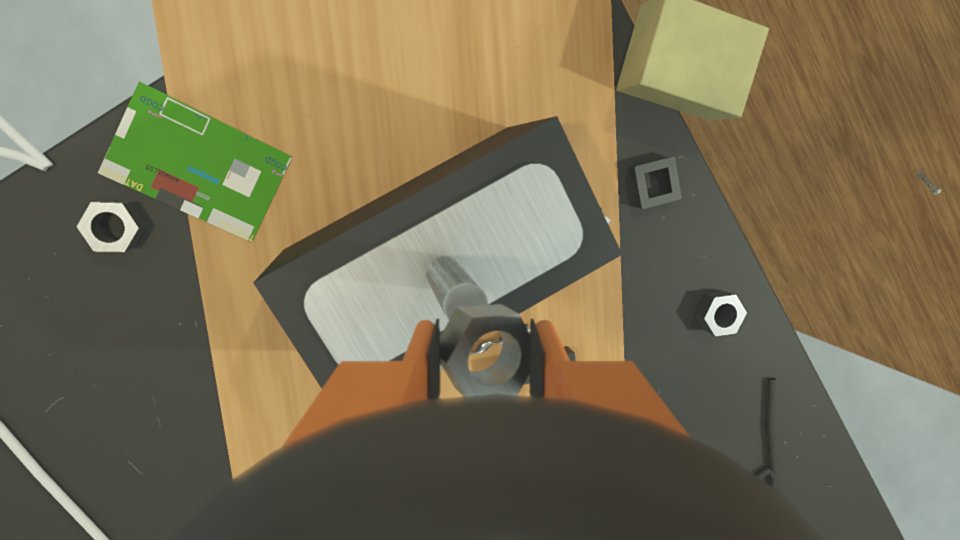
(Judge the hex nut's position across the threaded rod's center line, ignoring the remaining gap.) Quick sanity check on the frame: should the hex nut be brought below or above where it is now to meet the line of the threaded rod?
Above
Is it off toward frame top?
No
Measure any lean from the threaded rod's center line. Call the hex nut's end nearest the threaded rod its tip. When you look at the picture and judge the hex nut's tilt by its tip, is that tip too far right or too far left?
The tip is too far left.
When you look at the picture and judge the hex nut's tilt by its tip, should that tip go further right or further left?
The tip should go further right.
